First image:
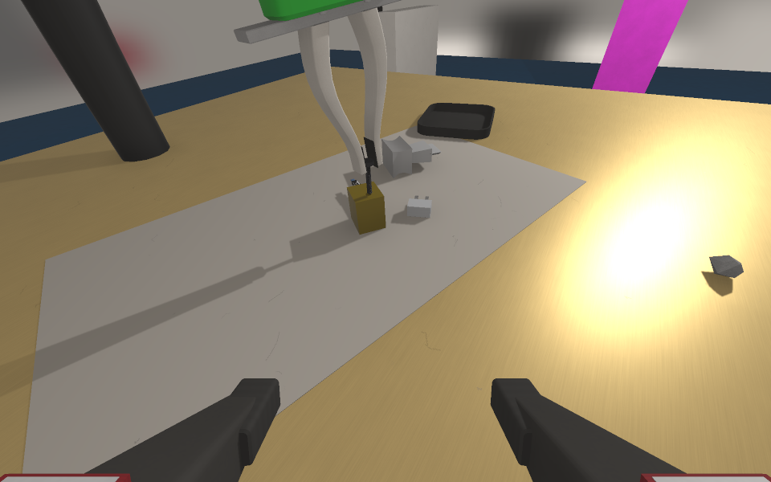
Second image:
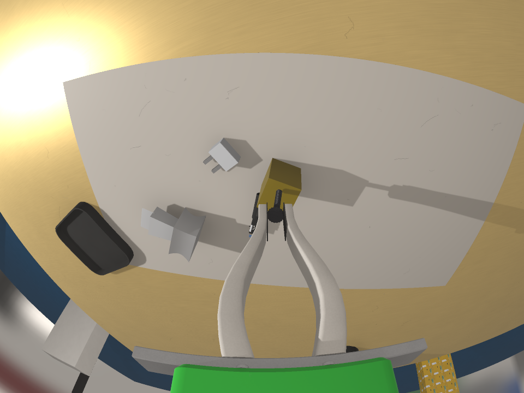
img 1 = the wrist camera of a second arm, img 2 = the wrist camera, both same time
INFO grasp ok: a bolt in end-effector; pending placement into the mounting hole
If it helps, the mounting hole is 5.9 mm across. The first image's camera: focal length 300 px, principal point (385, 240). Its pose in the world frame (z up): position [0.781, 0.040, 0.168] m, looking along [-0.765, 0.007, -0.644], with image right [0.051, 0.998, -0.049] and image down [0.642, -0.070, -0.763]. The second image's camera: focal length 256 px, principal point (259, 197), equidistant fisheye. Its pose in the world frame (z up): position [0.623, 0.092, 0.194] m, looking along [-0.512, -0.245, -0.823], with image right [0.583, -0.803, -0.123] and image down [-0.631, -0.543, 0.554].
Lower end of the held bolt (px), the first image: (369, 192)
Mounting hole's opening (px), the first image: (368, 194)
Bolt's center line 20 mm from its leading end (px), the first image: (368, 173)
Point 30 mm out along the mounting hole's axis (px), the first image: (365, 165)
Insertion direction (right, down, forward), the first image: [0.05, 0.76, 0.64]
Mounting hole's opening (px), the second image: (279, 192)
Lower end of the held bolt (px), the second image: (279, 191)
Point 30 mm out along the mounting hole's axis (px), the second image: (276, 214)
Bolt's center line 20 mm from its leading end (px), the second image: (276, 205)
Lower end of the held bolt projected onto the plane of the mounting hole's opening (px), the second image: (279, 189)
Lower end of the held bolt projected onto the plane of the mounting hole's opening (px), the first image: (369, 195)

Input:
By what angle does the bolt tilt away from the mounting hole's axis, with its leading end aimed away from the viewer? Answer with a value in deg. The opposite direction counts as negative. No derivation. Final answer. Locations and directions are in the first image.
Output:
-0.7

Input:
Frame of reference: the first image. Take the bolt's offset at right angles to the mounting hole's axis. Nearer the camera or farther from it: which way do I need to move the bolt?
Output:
Farther from it.
